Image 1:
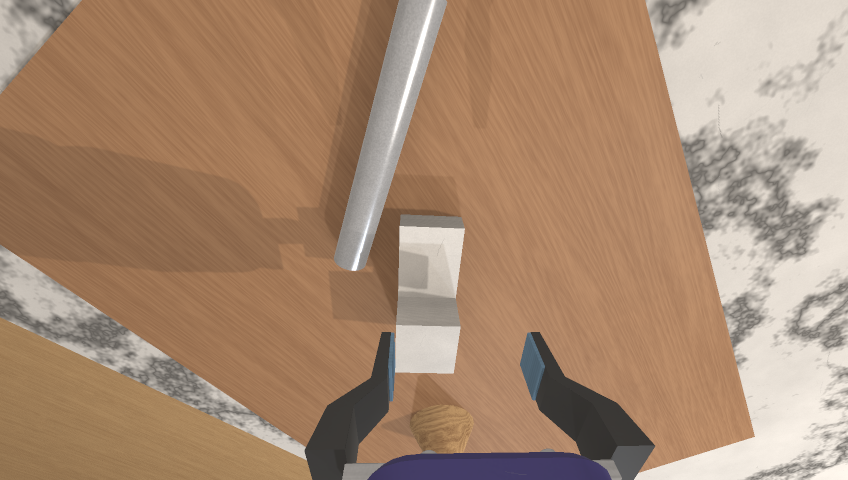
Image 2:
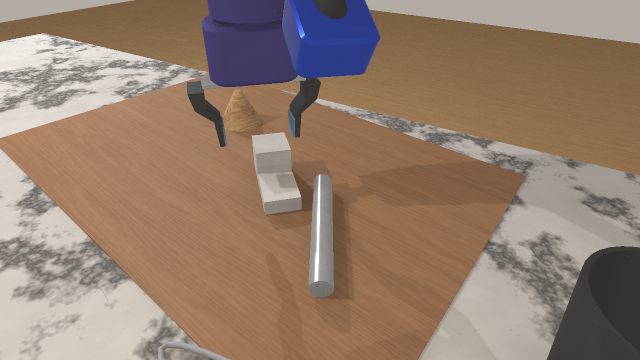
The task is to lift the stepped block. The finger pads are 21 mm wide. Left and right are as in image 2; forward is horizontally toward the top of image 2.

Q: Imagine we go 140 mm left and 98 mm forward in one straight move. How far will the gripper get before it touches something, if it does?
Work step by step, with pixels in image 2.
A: Path of the gripper's tip: (259, 136) to (147, 92)
Height above the table: 61 mm to 61 mm
Nothing is in the way.
Answer: All the way
